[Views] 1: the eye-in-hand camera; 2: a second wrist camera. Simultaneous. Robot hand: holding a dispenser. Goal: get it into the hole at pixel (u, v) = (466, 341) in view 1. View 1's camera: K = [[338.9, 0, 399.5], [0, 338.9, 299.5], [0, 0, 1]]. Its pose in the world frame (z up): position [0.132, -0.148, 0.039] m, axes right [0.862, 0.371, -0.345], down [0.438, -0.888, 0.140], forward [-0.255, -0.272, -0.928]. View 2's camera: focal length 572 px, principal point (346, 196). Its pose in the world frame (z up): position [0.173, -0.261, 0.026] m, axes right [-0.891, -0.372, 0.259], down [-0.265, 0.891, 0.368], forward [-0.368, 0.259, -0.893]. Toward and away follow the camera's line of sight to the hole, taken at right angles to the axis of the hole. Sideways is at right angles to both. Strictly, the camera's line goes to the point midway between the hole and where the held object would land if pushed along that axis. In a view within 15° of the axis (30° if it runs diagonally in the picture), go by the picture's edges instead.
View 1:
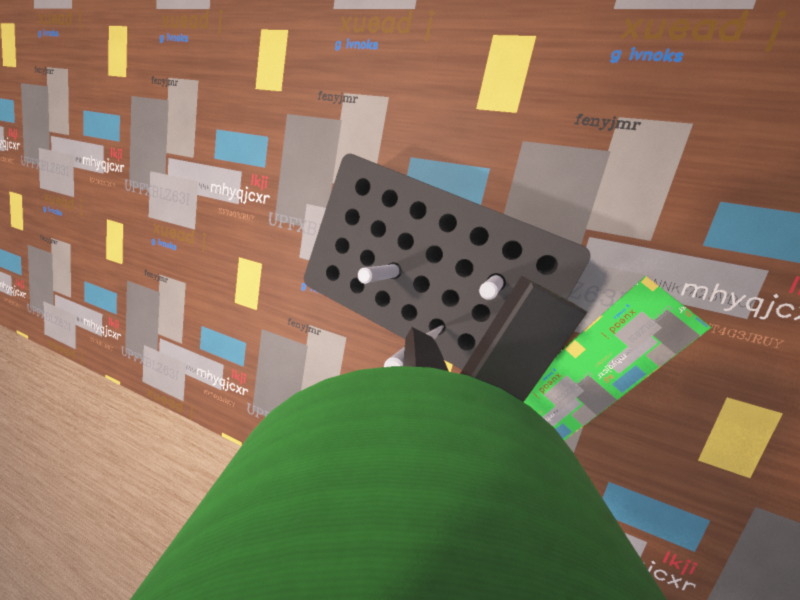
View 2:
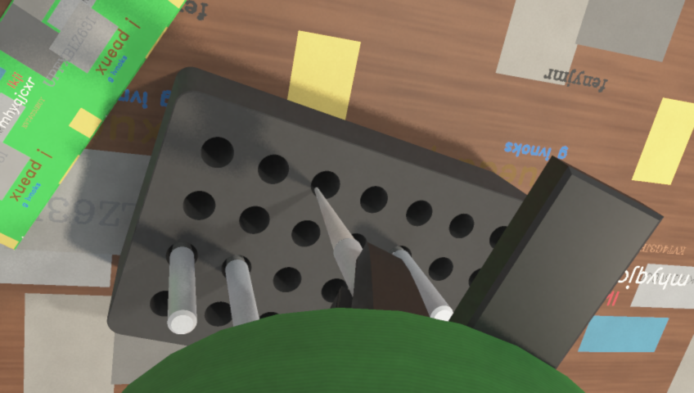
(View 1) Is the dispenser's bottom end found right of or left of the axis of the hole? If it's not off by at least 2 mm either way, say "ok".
Left
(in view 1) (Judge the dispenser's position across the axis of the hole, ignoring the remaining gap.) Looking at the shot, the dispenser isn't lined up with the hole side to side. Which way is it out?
Left
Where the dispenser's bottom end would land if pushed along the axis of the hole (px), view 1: (442, 326)
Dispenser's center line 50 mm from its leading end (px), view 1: (419, 346)
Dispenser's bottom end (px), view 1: (442, 326)
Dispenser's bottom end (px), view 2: (316, 189)
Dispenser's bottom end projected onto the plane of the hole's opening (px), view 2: (315, 188)
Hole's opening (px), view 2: (273, 169)
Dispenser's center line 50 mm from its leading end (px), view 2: (352, 261)
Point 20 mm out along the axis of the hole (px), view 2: (282, 190)
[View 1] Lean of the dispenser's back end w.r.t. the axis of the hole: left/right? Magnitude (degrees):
Right, 1.0°
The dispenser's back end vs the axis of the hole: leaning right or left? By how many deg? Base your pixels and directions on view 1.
Right, 1.0°
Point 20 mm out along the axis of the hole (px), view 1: (460, 351)
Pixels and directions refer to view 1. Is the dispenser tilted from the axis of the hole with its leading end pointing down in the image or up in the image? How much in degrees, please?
Down, 1.8°
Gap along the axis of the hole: 1.1 mm
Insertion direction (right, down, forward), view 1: [0.35, -0.14, 0.93]
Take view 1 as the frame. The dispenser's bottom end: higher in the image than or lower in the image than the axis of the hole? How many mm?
Higher, 8.5 mm
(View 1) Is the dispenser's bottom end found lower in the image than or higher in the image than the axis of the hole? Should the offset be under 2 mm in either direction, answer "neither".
Higher
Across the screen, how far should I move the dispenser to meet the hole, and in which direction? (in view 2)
9.8 mm to the left
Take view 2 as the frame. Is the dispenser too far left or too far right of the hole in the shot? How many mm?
Right, 9.8 mm
